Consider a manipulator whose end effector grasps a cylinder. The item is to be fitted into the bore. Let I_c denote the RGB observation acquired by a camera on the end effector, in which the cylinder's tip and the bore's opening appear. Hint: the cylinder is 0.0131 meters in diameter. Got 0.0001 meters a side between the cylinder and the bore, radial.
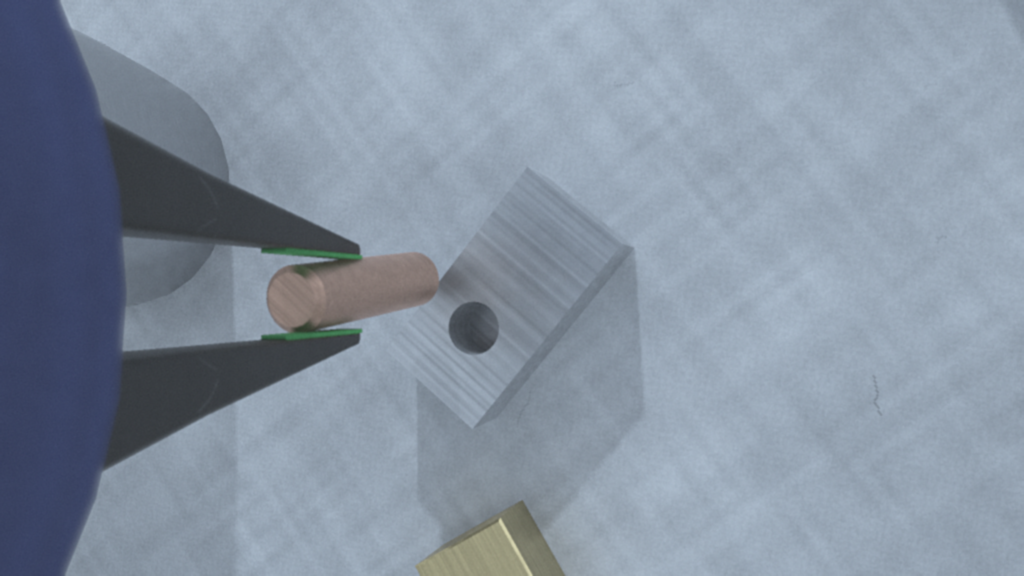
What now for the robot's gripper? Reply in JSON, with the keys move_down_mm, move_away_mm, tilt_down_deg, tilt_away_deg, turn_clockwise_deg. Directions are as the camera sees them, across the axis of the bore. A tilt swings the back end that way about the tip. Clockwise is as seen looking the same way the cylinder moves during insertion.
{"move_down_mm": 12.6, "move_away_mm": -10.6, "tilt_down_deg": -5, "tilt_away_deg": -4, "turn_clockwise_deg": 0}
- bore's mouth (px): (473, 328)
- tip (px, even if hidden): (416, 278)
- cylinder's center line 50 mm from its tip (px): (301, 298)
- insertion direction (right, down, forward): [0.29, 0.00, 0.96]
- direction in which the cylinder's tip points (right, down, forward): [0.34, -0.09, 0.94]
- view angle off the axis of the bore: 19°
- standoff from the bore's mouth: 10 mm
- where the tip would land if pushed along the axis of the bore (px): (432, 279)
